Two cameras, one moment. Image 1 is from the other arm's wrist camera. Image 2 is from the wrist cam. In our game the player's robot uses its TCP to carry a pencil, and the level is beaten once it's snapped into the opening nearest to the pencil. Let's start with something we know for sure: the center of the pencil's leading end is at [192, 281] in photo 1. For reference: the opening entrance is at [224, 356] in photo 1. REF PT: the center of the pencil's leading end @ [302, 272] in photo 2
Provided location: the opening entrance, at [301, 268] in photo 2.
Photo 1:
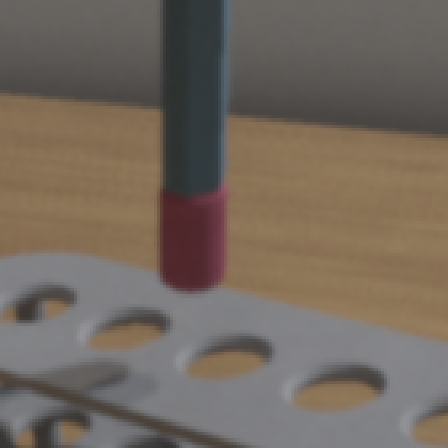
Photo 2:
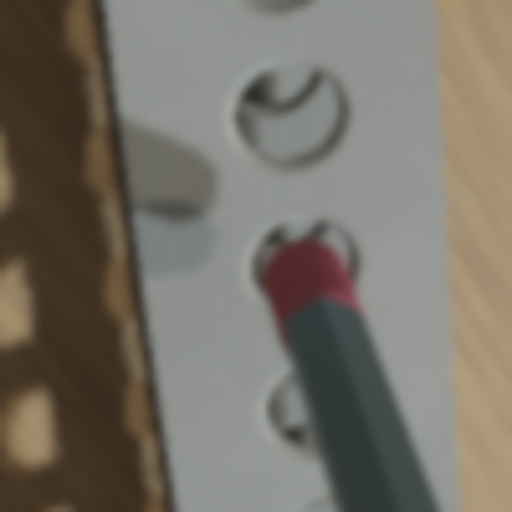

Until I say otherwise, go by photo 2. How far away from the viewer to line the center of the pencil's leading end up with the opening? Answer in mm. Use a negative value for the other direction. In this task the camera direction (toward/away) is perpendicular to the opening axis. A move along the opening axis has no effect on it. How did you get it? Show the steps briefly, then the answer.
Photo 2: leading end at [302, 272], opening at [301, 268]
Photo 1: leading end at [192, 281], opening at [224, 356]
Let g be the gap along the axis, d the offset away from photo 2's camera, and s the offset to the right in photo 2
s ≈ 0.0 mm
In photo 2 it looks 0.4 mm out along the axis: 0.39 g + 0.92 d = 0.4
In photo 1 it looks 10.5 mm out along the axis: 0.9 g - 0.22 d + 0.38 s = 10.5
Solving: g = 10.7 mm, d = -4.1 mm
=> +4.1
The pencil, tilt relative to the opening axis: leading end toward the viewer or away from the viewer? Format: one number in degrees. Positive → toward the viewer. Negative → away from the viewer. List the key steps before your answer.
Leading end at [302, 272]
30 mm back along its center line: [351, 411]
If it were straight, that would be at [340, 389]
The difference has a component of 25.2 px away from the viewer
At about 9.17 px/mm, that's 25.2 / 9.17 = 2.7 mm
Its back end leans asin(2.7 / 30) = 5° that way, so its leading end points toward the viewer
=> +5
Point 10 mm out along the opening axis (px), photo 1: [219, 289]
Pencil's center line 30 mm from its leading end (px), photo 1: [195, 63]
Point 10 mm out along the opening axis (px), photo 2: [312, 301]
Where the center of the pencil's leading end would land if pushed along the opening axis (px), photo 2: [291, 237]
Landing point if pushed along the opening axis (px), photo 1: [198, 352]
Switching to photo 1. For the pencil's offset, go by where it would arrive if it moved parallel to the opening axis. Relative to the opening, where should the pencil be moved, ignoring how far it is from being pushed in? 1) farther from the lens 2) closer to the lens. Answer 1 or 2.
2
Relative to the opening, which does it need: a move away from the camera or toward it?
toward
